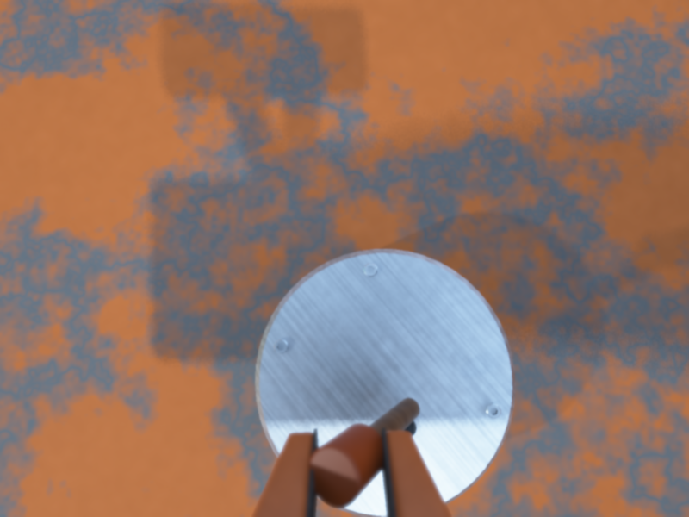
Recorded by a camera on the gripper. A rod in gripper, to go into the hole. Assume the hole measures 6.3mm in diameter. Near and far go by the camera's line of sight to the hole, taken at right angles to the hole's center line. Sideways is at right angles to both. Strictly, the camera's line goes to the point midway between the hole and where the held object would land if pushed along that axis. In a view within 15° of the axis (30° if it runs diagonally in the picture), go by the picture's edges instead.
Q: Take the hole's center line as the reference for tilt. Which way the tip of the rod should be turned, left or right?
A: It should be turned to the left.

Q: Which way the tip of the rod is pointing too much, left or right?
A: It points too much to the right.

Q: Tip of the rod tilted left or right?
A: Right

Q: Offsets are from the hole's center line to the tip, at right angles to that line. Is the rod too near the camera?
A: Yes
